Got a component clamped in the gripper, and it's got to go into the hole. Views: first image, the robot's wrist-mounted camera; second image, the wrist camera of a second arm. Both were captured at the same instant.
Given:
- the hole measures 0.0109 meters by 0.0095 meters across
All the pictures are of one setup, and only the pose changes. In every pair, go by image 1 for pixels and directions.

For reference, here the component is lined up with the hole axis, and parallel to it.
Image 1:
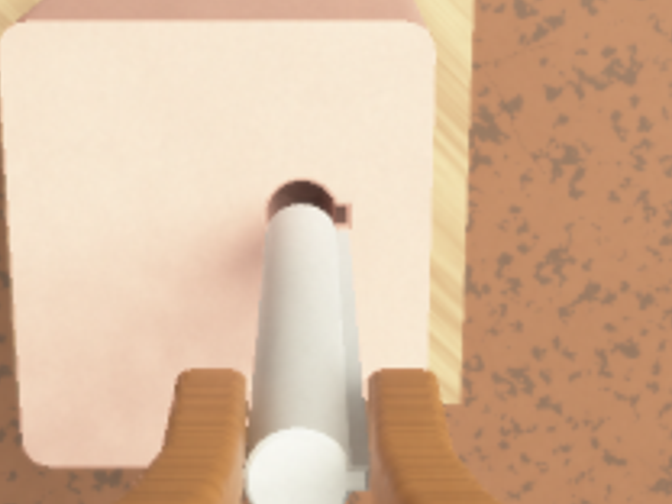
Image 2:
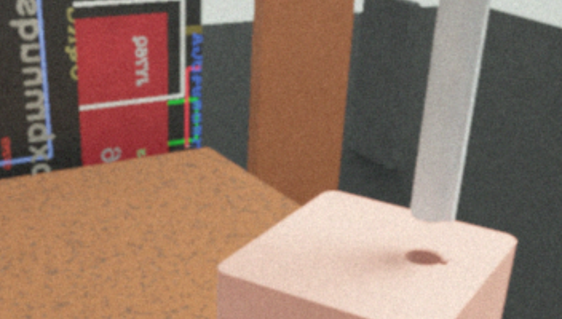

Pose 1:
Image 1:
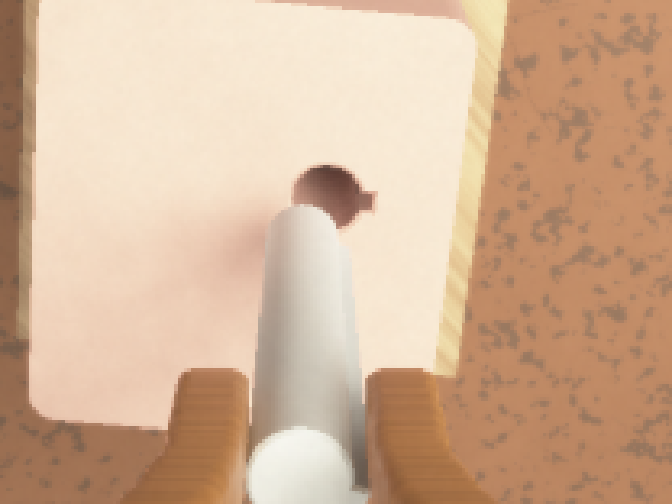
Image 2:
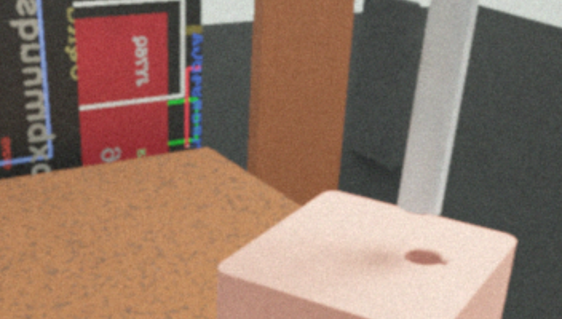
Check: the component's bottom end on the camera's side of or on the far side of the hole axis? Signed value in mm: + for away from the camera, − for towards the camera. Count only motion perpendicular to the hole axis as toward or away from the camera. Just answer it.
0.9

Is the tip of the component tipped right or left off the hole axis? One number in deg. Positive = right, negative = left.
0

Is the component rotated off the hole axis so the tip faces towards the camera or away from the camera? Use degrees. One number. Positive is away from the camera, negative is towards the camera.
4

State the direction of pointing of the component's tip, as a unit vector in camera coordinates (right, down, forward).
[0.00, -0.32, 0.95]
